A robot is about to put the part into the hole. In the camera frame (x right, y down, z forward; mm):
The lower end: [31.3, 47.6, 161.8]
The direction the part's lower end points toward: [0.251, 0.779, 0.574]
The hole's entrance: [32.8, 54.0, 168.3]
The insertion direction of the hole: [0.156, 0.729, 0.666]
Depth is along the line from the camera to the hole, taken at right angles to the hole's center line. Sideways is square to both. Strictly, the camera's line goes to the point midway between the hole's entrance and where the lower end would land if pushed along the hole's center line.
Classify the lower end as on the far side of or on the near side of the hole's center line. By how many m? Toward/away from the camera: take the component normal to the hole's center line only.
0.000 m

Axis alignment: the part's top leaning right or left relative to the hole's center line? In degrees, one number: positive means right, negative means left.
-6

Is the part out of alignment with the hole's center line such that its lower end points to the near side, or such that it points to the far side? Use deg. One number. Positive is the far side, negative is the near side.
-5
